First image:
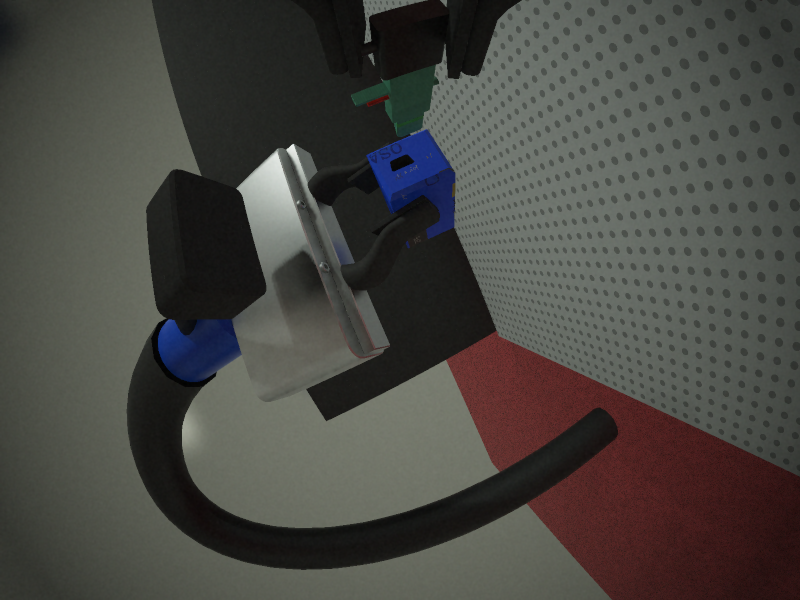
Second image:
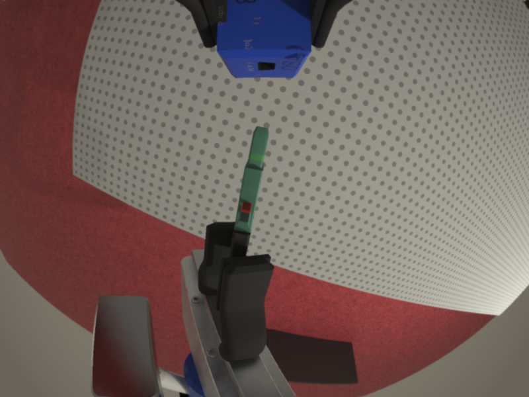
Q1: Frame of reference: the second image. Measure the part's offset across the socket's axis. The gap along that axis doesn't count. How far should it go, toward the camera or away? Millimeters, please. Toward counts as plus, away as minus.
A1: +4.7 mm

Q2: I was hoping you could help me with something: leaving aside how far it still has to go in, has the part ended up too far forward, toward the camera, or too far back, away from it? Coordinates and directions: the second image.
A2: back

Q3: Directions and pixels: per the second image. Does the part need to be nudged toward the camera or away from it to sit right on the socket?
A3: Toward it

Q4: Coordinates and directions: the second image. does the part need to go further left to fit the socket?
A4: no

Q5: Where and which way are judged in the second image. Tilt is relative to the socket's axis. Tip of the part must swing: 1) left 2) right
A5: 1

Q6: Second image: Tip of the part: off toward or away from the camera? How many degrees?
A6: Toward, 3°
